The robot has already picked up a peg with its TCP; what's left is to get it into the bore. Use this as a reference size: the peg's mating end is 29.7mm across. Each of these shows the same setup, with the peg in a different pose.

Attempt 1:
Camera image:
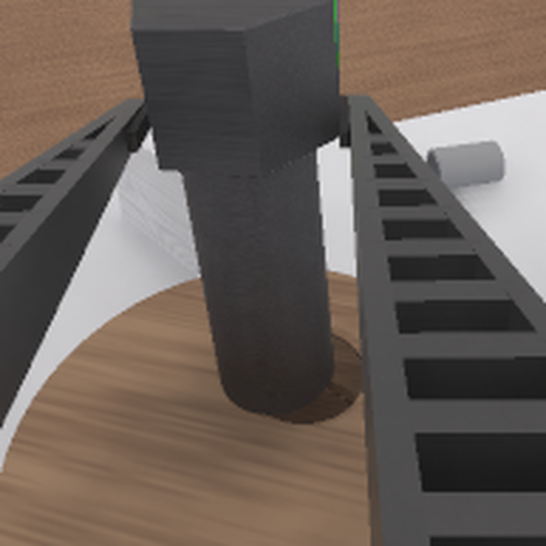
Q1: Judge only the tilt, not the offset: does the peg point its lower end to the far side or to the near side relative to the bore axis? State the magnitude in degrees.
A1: 0.3° to the near side

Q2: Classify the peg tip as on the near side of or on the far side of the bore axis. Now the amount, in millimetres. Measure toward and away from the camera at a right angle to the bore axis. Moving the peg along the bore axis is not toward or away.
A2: 1.0 mm to the far side

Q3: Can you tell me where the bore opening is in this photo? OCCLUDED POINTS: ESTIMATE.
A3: (305, 369)

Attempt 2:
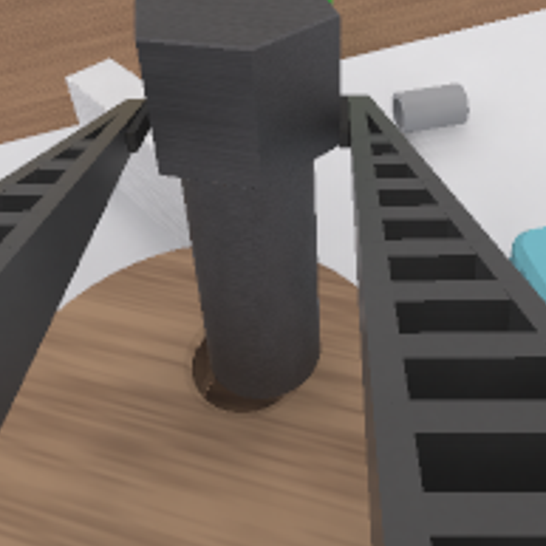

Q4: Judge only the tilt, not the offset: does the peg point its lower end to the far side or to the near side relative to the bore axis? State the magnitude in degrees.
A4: 6.0° to the near side

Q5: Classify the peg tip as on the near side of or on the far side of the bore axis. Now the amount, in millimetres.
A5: 3.8 mm to the near side

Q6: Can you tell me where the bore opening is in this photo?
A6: (247, 356)

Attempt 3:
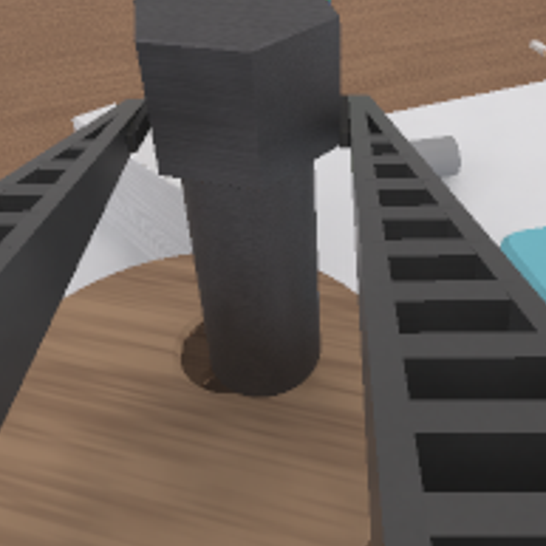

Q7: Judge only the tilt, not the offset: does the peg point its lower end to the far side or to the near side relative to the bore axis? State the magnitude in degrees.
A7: 5.3° to the far side

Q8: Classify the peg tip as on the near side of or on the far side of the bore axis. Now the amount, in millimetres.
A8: 5.8 mm to the near side

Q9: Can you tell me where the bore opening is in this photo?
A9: (236, 345)

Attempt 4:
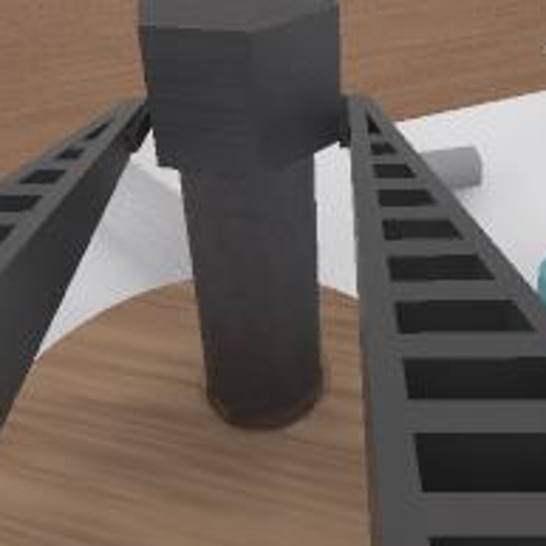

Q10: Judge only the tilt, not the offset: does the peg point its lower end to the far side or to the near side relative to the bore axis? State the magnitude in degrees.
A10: 0.0°

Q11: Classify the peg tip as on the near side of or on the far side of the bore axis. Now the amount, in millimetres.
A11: 0.0 mm

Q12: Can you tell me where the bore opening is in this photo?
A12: (265, 377)

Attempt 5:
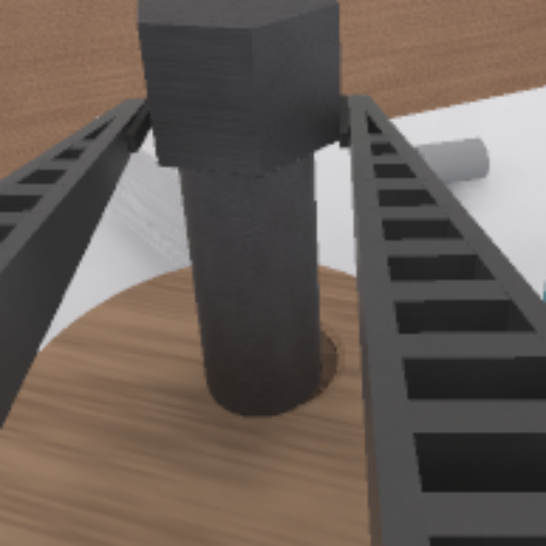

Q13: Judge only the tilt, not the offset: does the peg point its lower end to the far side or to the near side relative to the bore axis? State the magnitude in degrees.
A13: 0.6° to the near side

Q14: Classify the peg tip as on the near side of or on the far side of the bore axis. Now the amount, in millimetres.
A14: 3.7 mm to the near side

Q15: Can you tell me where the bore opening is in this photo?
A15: (279, 357)
